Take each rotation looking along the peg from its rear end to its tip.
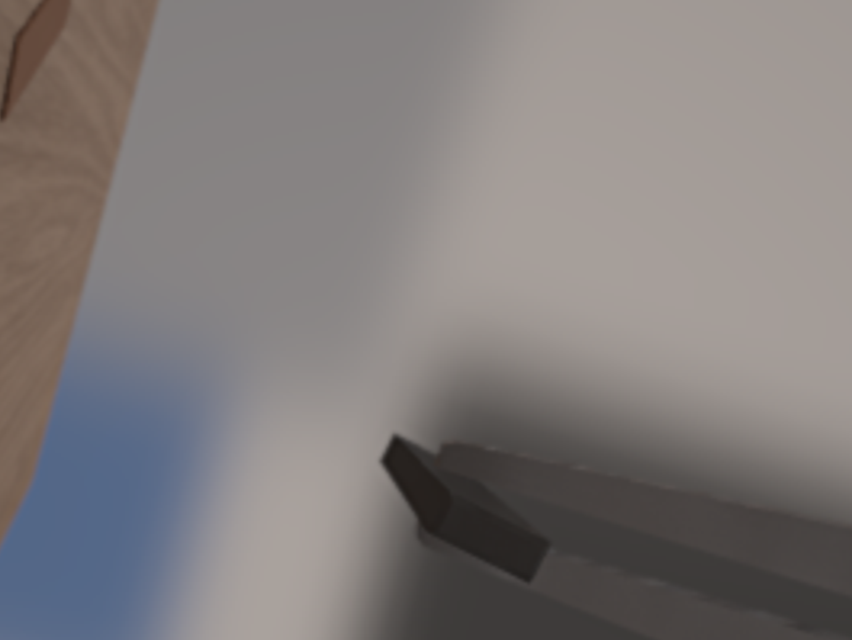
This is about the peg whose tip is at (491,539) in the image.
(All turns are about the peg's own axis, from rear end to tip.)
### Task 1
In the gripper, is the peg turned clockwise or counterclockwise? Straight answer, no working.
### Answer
Counterclockwise
